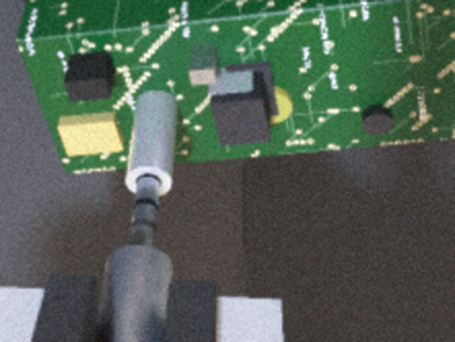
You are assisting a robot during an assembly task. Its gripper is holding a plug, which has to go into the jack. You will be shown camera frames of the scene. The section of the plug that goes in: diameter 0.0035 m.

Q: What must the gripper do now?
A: It's lined up and straight, so push it straight in.

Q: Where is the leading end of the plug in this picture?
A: (148, 182)

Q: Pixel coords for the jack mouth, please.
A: (148, 182)

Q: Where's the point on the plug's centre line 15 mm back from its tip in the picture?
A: (138, 272)

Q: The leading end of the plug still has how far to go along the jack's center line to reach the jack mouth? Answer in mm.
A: 0 mm

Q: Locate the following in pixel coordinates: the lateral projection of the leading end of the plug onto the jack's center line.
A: (148, 182)

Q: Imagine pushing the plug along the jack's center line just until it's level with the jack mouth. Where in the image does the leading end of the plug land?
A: (148, 181)

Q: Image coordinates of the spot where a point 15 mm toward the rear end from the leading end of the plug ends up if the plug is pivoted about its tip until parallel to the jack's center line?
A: (138, 272)
